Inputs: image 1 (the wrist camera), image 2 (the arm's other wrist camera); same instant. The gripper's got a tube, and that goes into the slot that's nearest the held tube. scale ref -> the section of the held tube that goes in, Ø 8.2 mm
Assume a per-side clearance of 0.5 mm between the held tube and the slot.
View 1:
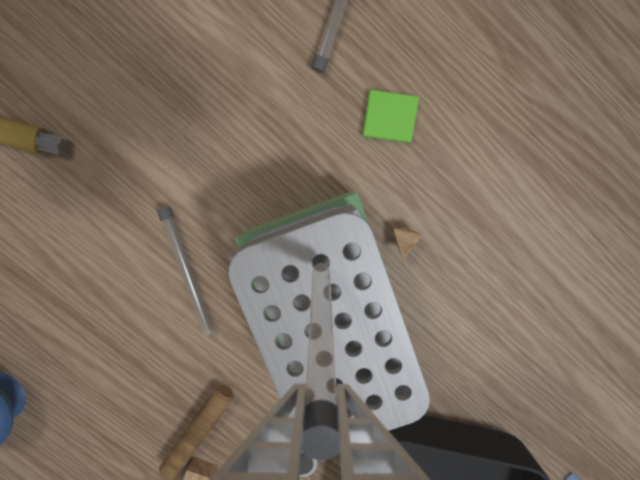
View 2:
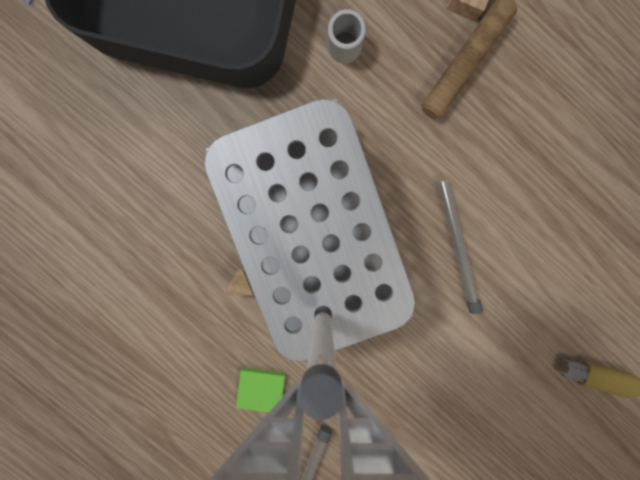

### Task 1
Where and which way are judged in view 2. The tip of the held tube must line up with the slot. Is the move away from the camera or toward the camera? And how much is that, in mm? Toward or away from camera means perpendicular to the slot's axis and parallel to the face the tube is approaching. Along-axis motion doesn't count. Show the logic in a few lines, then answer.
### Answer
View 2: leading end at (322, 320), slot at (323, 314)
View 1: leading end at (321, 270), slot at (320, 262)
Let g be the gap along the axis, d the offset away from view 2's camera, and s the offset to the right in view 2
s ≈ -0.3 mm
In view 2 it looks 3.0 mm out along the axis: 0.29 g + 0.96 d = 3.0
In view 1 it looks 3.5 mm out along the axis: 0.24 g - 0.97 d + 0.02 s = 3.5
Solving: g = 12.3 mm, d = -0.6 mm
Answer: away, 0.6 mm
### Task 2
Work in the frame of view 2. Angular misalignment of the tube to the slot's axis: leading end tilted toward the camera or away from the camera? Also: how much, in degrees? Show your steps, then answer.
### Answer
If it were straight, the tube would be seen about 18° from end-on
It's seen about 10° from end-on
Its back end leans 18 - 10 = 8° toward the camera, so its leading end points away from the camera
Answer: away, 8°
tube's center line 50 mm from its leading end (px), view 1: (321, 326)
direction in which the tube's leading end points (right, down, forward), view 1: [0.00, -0.31, 0.95]
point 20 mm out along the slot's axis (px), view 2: (323, 327)
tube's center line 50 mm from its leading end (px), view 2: (322, 344)
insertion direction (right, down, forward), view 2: [0.01, -0.09, 1.00]
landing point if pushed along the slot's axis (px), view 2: (322, 313)
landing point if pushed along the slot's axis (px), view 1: (321, 264)
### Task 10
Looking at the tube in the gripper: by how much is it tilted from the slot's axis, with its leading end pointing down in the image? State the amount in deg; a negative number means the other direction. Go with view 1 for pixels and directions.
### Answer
-8
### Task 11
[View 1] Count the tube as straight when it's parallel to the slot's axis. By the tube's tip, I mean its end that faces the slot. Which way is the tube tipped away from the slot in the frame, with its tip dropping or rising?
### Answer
rising
